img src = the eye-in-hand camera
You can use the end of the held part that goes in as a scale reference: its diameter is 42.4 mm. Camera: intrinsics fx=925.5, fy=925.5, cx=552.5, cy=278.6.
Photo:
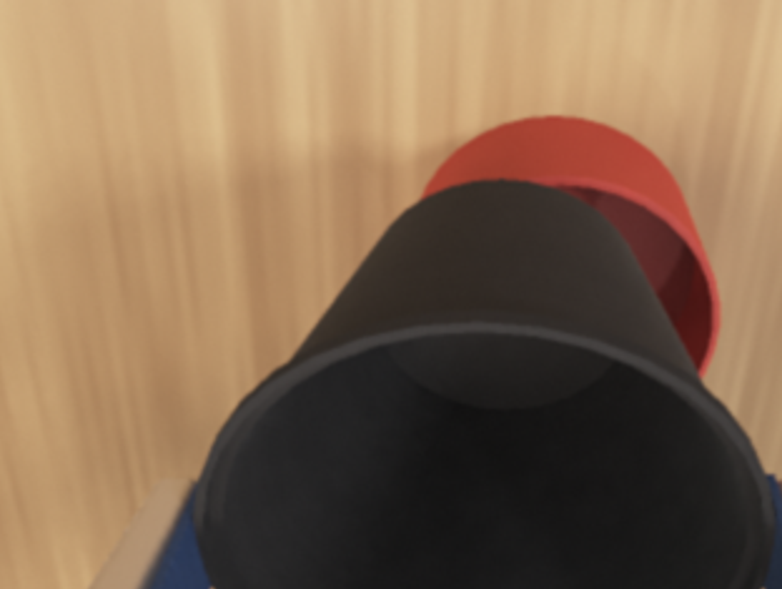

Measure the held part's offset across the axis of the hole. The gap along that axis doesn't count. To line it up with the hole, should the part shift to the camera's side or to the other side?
the other side
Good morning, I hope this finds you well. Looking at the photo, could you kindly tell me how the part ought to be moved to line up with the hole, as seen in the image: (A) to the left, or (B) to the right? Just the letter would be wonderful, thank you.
B
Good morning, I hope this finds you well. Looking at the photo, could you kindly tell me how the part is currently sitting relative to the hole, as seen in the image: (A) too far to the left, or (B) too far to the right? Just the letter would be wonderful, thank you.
A
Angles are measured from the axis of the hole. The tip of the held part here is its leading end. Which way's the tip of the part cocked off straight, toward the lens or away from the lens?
Toward
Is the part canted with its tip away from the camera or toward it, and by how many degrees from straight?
Tip toward the camera, 4.2°
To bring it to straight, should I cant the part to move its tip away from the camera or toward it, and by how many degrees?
Tip away from the camera, 4.2°
